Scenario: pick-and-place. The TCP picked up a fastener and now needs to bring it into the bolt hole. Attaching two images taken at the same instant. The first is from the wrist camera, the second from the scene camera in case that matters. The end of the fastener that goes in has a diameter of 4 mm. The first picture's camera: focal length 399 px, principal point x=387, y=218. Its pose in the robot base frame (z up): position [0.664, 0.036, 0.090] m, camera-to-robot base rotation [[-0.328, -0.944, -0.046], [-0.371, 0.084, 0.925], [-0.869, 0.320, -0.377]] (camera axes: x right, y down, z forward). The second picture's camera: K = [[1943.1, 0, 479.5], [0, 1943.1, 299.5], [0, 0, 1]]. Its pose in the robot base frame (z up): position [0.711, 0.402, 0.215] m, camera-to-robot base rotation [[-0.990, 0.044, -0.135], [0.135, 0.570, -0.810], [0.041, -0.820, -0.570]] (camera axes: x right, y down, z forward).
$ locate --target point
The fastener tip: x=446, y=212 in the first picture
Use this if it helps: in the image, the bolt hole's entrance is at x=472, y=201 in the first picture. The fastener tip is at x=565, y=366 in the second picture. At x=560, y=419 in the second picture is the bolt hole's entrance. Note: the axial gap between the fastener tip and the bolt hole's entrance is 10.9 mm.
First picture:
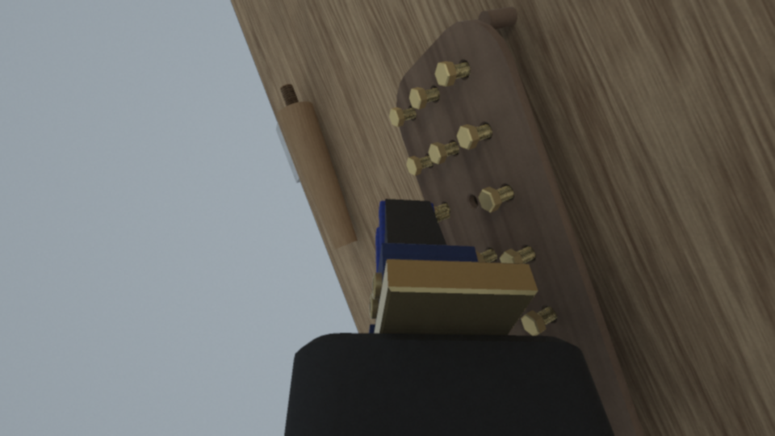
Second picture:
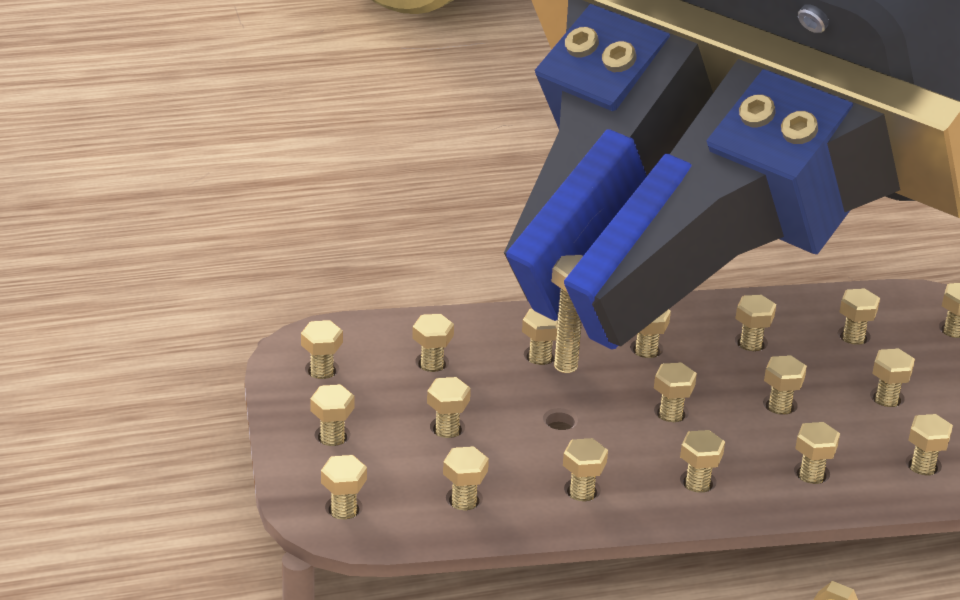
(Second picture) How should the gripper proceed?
It's lined up and straight, so slide it straight in.
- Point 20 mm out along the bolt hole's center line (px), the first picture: x=423, y=220
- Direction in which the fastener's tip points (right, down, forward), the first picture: [0.87, -0.32, 0.37]
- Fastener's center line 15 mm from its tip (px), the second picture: x=572, y=292
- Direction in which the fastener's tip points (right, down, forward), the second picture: [-0.05, 0.81, 0.58]
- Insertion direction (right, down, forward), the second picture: [-0.04, 0.82, 0.57]
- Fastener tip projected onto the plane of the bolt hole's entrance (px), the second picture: x=561, y=418
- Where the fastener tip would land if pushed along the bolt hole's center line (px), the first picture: x=473, y=202
